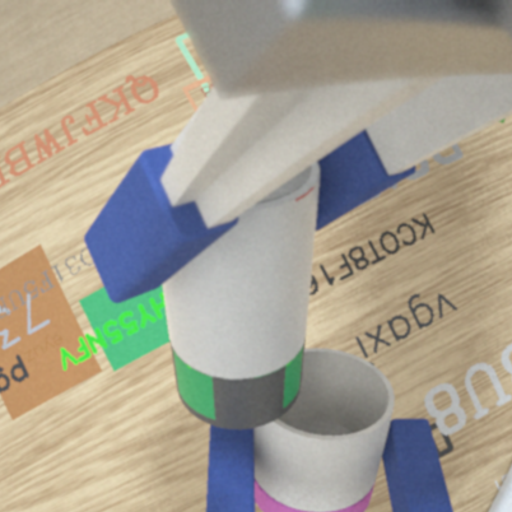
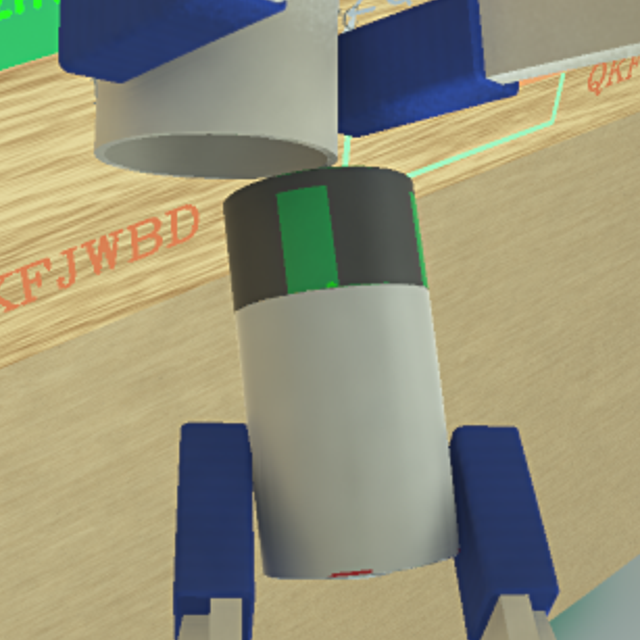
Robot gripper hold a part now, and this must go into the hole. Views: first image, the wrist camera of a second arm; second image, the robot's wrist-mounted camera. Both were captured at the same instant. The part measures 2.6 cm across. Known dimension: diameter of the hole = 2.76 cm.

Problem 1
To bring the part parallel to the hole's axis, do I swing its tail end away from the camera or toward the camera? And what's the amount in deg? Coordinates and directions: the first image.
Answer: away, 10°
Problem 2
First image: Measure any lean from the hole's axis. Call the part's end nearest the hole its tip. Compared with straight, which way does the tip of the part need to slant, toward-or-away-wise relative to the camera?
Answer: Toward the camera
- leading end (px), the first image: [238, 380]
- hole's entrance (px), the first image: [324, 390]
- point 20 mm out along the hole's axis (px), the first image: [335, 310]
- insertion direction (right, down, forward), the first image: [-0.03, 0.78, 0.63]
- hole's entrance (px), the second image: [215, 158]
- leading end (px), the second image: [317, 193]
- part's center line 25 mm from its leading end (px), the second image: [340, 376]
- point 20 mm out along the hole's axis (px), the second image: [211, 320]
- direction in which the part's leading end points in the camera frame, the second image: [-0.11, -0.99, 0.12]
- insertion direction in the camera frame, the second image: [0.02, -1.00, 0.02]
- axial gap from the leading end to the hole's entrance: 2.1 mm
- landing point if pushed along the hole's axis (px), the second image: [317, 177]
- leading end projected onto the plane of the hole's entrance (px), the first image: [238, 388]
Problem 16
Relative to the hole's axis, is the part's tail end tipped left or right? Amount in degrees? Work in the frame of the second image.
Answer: right, 8°
